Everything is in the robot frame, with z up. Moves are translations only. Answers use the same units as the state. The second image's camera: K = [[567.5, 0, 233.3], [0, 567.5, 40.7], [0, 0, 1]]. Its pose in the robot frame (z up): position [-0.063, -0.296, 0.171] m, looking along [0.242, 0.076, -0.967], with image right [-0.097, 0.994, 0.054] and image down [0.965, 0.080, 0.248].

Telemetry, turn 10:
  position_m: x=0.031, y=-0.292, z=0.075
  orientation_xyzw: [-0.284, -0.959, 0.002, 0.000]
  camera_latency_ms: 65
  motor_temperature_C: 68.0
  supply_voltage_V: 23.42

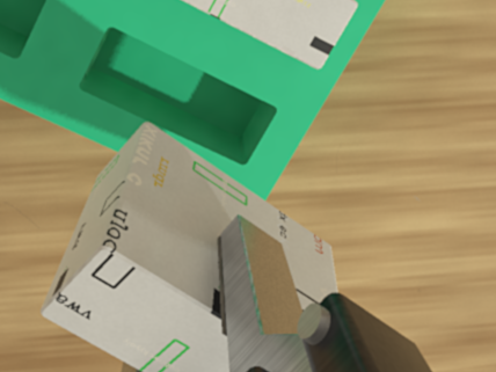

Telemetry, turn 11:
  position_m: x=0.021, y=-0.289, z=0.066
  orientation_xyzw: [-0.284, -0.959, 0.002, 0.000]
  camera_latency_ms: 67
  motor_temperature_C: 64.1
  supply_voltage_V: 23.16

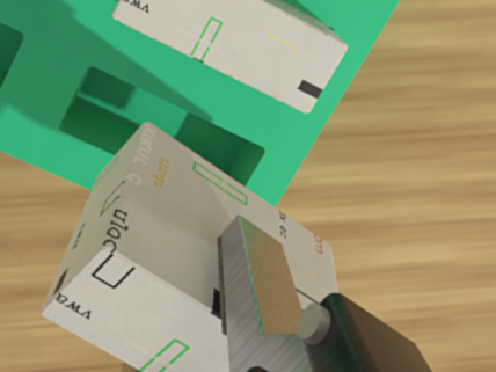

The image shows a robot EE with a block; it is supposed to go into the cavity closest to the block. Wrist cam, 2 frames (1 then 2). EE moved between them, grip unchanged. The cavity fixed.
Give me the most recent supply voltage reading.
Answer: 23.16 V
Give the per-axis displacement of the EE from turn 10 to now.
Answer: x=-0.010, y=0.003, z=-0.009
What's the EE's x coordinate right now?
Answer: 0.021 m
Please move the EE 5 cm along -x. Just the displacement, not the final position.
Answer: x=-0.050, y=0.000, z=0.000
